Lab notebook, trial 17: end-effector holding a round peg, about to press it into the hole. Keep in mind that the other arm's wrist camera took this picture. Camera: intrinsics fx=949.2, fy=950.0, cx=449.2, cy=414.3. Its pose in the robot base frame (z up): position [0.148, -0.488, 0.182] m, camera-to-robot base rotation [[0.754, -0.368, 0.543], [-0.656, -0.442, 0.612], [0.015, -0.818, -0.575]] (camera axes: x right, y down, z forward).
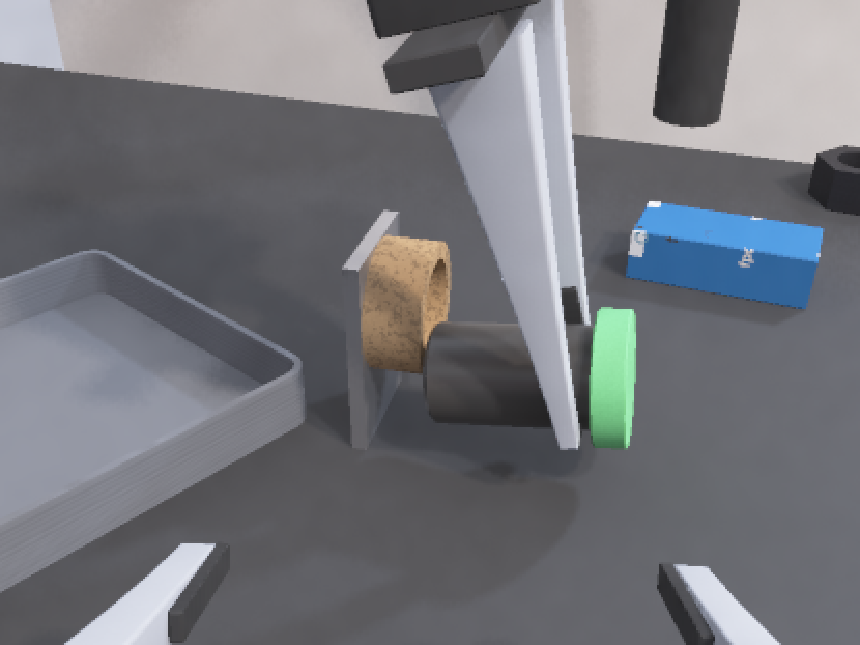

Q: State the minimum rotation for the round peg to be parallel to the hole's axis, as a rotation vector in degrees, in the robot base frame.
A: [6, 4, 0]
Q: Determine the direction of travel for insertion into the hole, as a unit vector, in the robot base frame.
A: [-0.59, 0.81, 0.00]
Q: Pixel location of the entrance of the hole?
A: (435, 308)
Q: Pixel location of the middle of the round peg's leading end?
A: (435, 372)
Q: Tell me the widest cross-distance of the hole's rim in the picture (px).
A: 101 px
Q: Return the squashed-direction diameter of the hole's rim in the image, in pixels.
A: 20 px
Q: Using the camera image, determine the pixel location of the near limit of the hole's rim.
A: (425, 305)
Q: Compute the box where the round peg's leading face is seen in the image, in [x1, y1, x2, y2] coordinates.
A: [422, 327, 447, 418]
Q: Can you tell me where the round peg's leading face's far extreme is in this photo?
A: (446, 372)
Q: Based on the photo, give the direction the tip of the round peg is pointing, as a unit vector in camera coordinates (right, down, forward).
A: [-0.97, -0.05, 0.25]
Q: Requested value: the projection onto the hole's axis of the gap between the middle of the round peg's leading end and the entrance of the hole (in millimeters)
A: 3.9 mm
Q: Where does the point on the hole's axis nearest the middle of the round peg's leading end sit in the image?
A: (448, 310)
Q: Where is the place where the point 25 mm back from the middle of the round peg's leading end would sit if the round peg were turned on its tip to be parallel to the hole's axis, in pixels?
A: (517, 383)
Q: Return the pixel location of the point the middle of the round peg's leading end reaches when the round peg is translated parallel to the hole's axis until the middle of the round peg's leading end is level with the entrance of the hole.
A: (422, 370)
